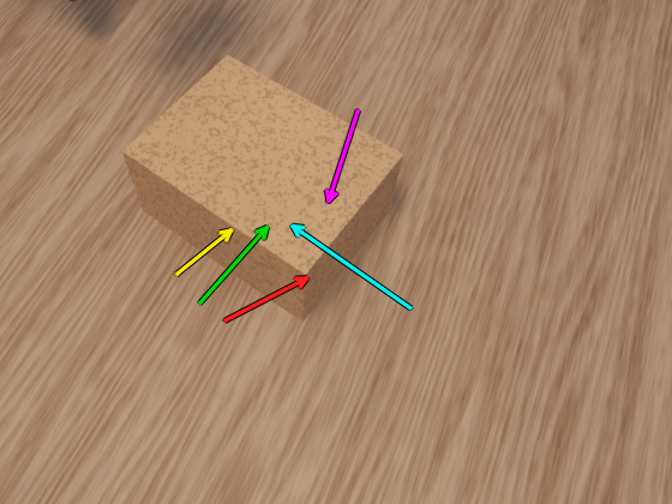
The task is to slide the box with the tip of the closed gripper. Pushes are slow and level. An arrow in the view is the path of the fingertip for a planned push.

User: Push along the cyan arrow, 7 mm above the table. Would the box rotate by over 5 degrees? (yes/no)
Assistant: no
